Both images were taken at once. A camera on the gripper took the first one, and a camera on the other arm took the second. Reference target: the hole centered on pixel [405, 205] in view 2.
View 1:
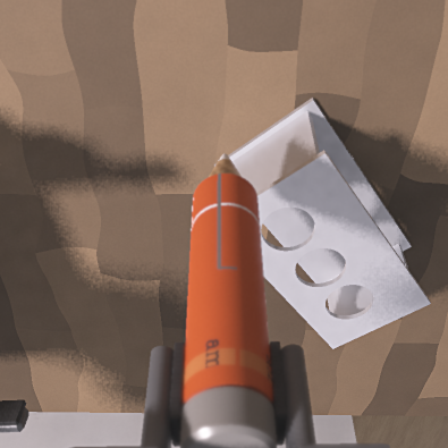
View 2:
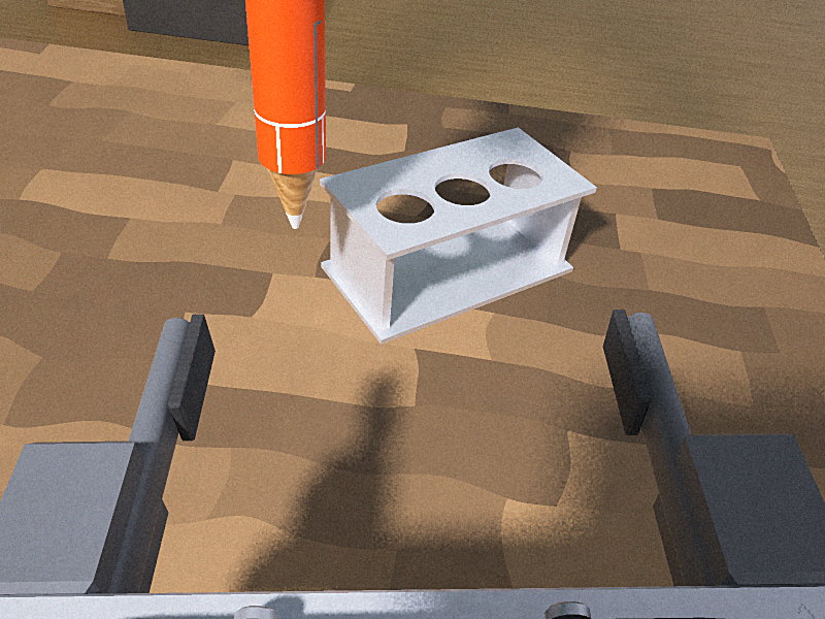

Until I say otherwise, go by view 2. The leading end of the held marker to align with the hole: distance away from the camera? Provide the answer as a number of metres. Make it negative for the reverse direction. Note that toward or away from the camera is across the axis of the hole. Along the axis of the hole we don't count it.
0.0167

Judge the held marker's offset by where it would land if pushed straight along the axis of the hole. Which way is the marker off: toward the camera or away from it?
Toward the camera, 16.7 mm.

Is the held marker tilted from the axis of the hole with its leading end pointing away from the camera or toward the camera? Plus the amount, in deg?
0°
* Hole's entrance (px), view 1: [288, 229]
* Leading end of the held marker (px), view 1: [224, 156]
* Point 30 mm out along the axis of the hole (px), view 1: [295, 290]
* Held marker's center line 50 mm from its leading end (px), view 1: [226, 266]
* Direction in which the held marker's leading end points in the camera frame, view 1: [-0.01, -0.74, 0.67]
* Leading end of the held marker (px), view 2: [295, 226]
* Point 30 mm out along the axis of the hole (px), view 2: [412, 117]
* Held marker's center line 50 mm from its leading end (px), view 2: [287, 57]
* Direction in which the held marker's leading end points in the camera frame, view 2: [-0.07, 0.73, 0.68]
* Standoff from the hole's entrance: 0.0032 m
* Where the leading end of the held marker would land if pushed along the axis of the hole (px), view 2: [295, 235]
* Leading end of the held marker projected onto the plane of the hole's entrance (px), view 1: [224, 150]

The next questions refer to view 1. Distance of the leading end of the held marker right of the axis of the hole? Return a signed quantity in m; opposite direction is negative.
-0.0181

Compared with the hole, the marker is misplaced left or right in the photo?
Left
